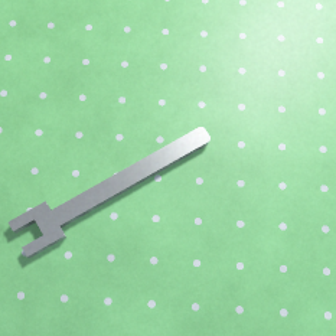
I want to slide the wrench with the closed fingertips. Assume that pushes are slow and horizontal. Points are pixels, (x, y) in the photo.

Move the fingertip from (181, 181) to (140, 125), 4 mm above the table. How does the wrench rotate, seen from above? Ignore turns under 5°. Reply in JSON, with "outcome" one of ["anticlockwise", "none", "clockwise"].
{"outcome": "anticlockwise"}
